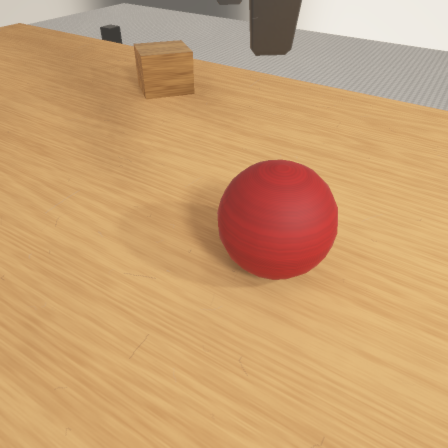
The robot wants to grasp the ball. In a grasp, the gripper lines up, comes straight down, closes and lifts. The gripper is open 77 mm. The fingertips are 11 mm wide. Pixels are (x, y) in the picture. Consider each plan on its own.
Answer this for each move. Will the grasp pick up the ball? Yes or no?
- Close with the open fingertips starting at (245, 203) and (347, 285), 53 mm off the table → No
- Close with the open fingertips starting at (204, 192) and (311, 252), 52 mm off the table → No
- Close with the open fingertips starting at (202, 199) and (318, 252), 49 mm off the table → No
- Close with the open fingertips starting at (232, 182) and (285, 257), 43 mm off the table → Yes
